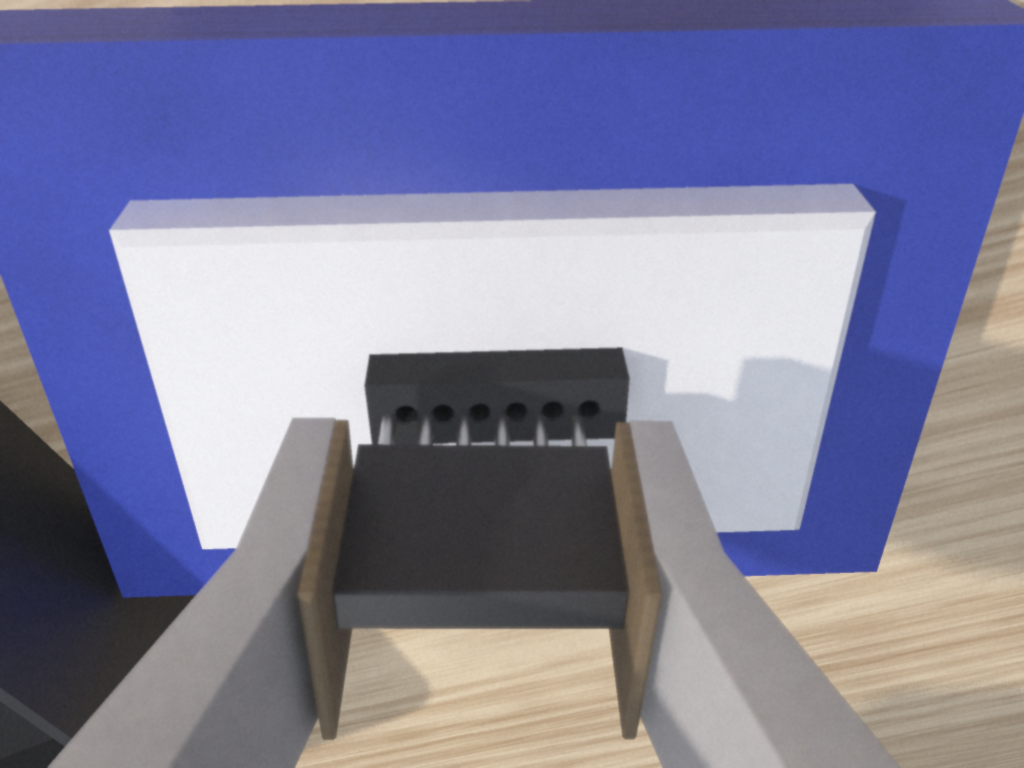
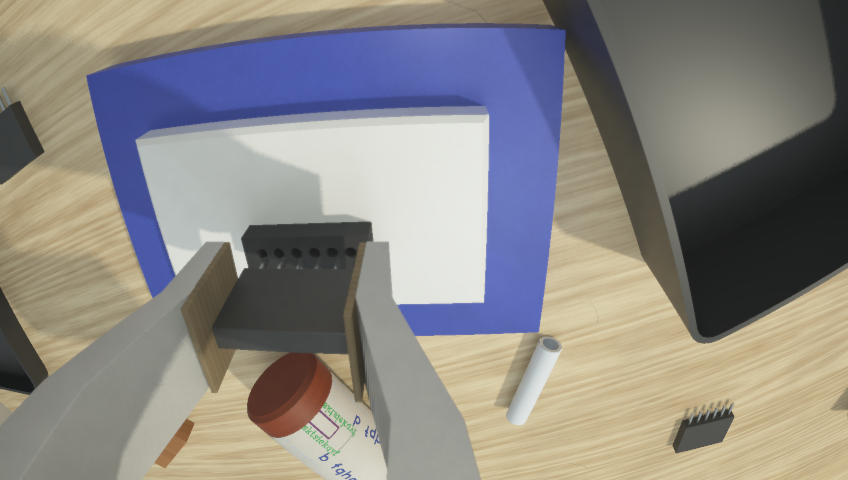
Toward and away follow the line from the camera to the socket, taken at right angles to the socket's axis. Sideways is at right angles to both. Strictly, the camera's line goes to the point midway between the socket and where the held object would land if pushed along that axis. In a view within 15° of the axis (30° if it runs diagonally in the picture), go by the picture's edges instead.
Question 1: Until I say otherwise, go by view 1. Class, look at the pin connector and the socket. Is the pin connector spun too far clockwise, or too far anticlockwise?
clockwise

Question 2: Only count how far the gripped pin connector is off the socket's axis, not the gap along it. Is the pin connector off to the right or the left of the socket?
It's off to the left.

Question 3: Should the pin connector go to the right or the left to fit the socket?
It should go to the right.

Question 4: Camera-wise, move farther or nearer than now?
Farther

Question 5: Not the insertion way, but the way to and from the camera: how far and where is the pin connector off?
0.7 mm too close to the camera

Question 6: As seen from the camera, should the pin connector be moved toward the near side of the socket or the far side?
far
